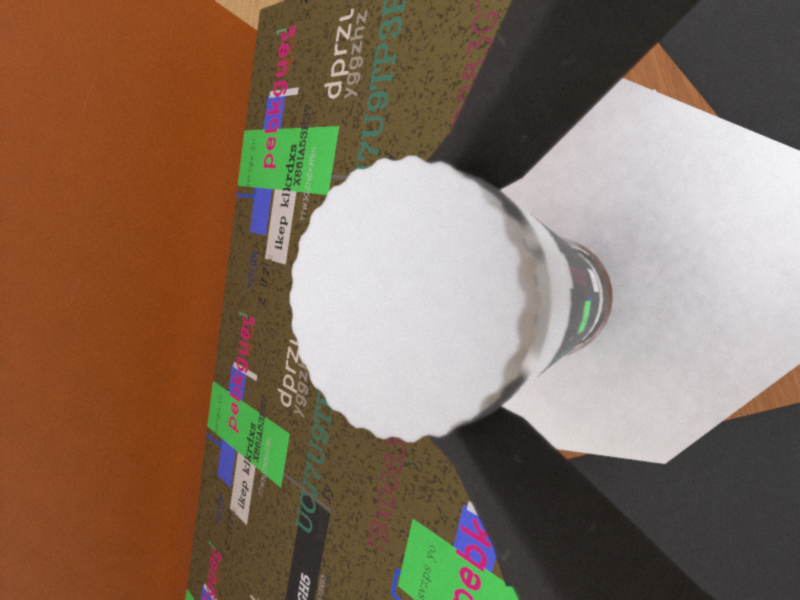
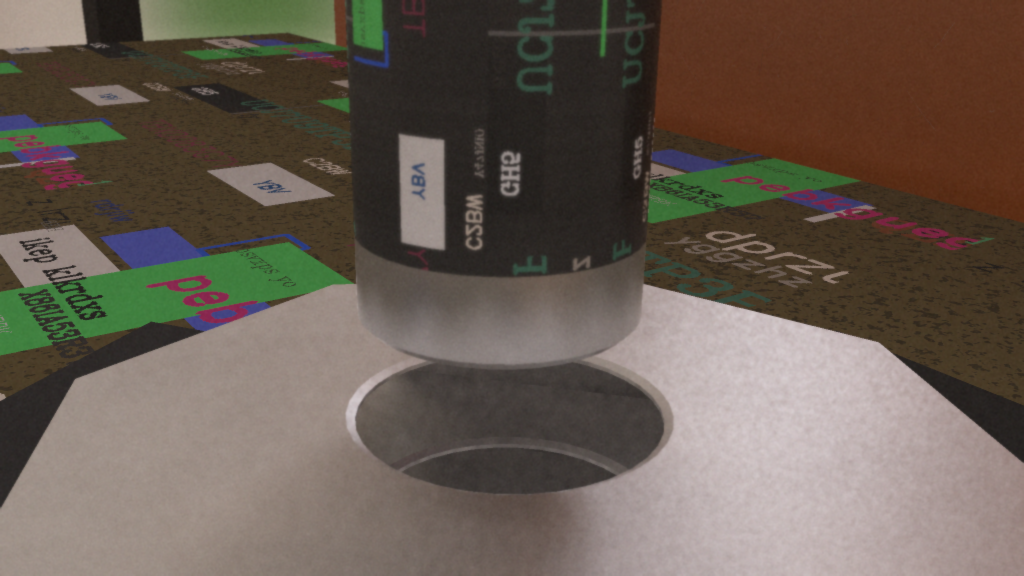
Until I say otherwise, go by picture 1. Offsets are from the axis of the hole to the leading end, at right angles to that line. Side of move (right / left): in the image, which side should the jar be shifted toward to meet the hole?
Left
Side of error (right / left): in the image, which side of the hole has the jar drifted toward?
Right
